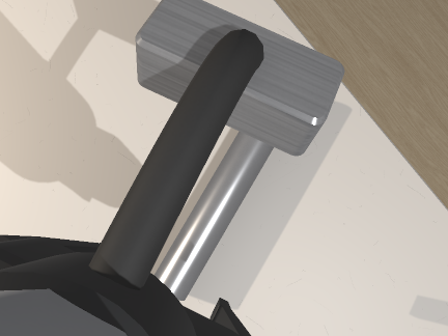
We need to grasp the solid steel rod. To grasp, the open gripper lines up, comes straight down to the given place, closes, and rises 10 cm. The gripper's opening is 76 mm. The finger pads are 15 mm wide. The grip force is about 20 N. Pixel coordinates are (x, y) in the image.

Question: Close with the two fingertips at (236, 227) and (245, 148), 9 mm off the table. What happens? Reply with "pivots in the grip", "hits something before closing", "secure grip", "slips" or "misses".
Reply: hits something before closing
